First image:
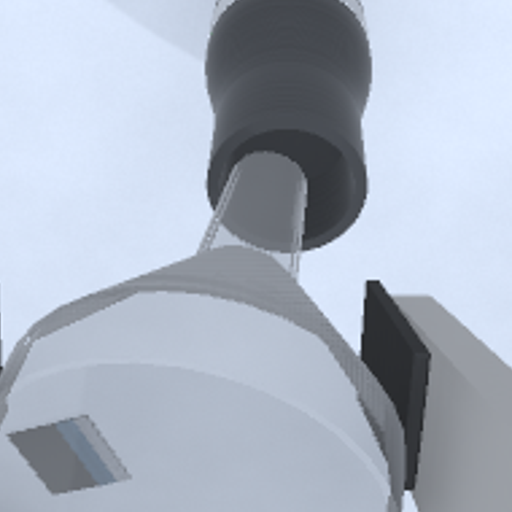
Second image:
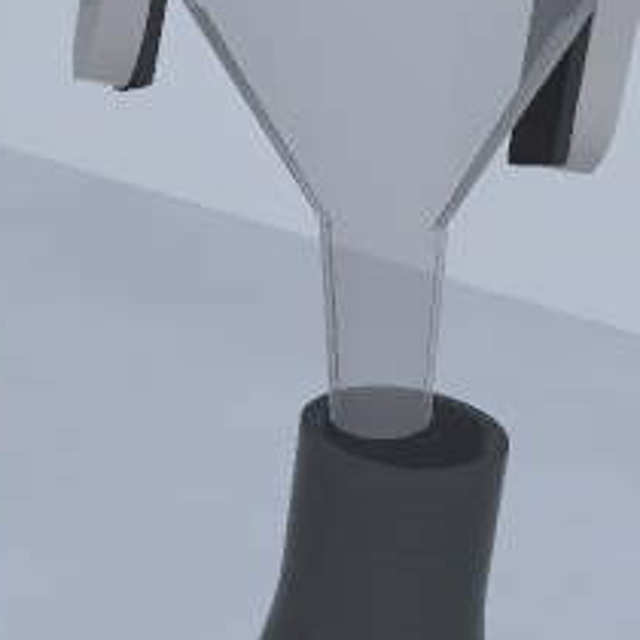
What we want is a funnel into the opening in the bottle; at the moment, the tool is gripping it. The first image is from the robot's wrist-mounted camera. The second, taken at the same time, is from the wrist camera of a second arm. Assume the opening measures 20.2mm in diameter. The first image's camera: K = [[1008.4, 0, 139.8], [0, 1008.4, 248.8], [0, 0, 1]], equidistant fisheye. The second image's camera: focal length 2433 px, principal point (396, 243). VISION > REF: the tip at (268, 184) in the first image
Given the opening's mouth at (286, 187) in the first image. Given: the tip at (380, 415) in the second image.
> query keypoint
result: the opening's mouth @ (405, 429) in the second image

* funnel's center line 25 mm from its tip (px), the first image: (240, 291)
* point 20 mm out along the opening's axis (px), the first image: (285, 268)
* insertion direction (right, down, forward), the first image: [0.13, -0.59, 0.80]
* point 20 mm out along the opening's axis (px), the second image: (428, 268)
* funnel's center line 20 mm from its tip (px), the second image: (383, 256)
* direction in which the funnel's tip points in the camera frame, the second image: [-0.02, 0.92, 0.39]
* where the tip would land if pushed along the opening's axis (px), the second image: (379, 425)
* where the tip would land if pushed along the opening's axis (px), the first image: (268, 180)
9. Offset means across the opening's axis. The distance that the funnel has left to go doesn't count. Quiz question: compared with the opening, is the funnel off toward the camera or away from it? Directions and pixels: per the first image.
Toward it
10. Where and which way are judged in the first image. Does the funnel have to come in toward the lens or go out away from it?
out
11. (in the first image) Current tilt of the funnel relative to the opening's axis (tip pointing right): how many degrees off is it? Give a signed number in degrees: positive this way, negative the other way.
7
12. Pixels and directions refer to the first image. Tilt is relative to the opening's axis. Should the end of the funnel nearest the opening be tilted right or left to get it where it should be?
left
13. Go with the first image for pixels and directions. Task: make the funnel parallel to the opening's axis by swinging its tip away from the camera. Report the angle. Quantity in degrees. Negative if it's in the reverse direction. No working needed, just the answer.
1
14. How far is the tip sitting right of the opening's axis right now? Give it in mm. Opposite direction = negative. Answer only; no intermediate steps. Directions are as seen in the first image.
-2.8
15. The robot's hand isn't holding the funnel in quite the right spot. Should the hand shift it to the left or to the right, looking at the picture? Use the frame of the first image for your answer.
It should shift it to the right.
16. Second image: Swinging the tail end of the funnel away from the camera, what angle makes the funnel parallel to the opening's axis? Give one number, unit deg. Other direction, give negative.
3
